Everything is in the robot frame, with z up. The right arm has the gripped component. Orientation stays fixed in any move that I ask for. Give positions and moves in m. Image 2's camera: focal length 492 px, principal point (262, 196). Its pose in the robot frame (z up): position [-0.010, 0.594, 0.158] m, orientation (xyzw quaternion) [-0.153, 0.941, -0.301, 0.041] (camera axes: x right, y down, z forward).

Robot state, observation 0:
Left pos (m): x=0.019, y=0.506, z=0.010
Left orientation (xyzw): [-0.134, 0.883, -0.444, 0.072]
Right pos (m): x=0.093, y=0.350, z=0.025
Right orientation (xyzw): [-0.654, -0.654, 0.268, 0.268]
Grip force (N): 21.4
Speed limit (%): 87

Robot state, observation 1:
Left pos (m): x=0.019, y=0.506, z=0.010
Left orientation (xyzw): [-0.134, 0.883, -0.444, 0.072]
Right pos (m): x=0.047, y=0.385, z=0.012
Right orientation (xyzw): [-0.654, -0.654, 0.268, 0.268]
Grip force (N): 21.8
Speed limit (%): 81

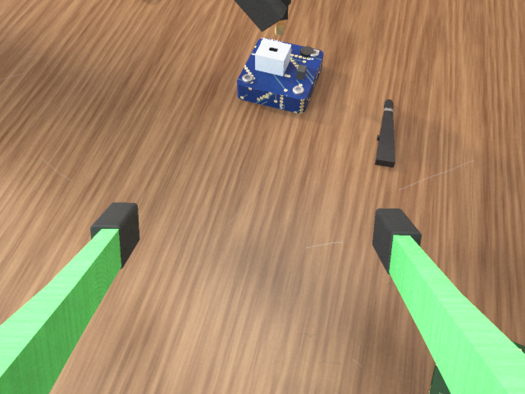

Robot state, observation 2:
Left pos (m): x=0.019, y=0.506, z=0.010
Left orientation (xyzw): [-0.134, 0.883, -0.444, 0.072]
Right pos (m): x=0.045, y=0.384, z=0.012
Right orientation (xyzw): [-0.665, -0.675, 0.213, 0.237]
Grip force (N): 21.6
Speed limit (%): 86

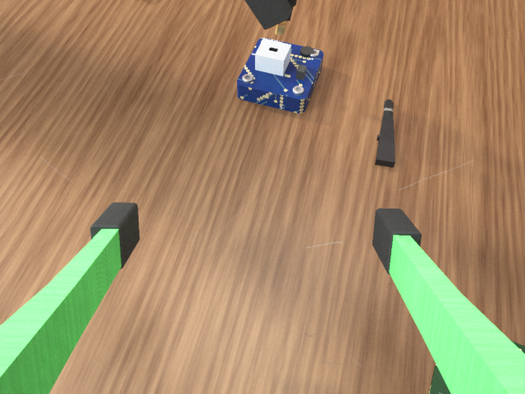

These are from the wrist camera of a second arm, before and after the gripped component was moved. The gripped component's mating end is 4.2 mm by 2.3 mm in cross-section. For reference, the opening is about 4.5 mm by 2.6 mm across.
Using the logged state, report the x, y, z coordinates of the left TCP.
x=0.019, y=0.506, z=0.010
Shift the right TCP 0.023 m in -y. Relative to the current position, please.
x=0.000, y=-0.023, z=0.000
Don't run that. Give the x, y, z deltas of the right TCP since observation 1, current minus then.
x=-0.002, y=-0.001, z=0.000
